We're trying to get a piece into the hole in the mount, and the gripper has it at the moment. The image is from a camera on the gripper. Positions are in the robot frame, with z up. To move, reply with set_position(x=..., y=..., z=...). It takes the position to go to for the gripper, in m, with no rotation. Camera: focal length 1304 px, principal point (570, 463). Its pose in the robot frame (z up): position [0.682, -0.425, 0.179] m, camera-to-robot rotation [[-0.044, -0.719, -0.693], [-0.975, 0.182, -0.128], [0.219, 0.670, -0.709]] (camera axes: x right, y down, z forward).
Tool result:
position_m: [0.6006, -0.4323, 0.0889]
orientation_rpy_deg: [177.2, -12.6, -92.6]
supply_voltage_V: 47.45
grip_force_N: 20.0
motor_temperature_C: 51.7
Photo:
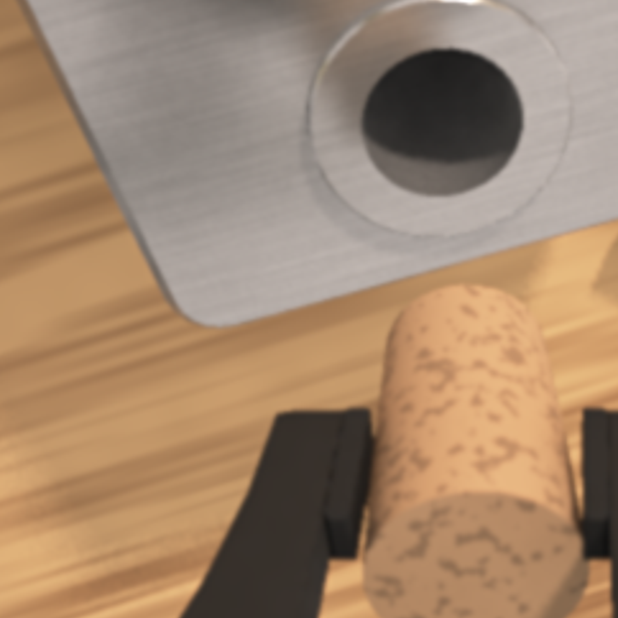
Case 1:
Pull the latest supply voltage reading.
47.45 V
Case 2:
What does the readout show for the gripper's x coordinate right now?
0.6006
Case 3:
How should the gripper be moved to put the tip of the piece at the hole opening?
set_position(x=0.6113, y=-0.4354, z=0.0600)
